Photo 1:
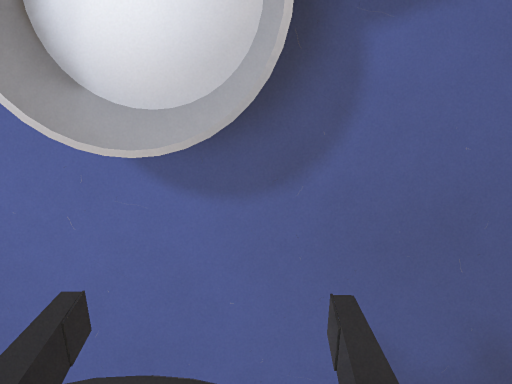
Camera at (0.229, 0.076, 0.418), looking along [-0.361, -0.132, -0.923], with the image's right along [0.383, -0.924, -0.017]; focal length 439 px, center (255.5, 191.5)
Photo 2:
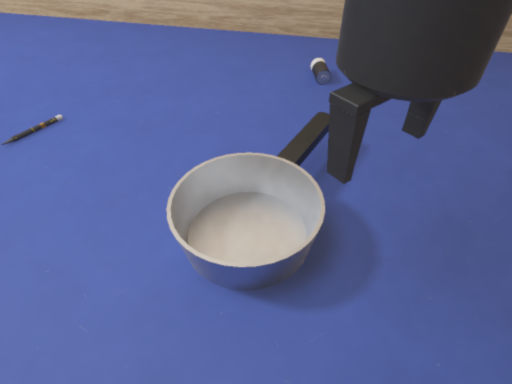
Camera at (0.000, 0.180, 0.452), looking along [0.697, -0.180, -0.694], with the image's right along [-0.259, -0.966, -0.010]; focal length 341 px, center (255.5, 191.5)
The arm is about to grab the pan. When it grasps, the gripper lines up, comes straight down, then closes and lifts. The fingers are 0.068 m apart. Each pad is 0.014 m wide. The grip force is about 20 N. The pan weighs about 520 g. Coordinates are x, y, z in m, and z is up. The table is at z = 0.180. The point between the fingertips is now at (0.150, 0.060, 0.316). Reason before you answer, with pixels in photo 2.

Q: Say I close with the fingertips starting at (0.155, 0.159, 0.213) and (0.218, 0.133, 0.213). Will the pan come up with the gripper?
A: Open fingertips: (234, 271) and (247, 210)
Their height above the table: 0.033 m
Way in: a finger hits the pan at (241, 262).
Answer: No
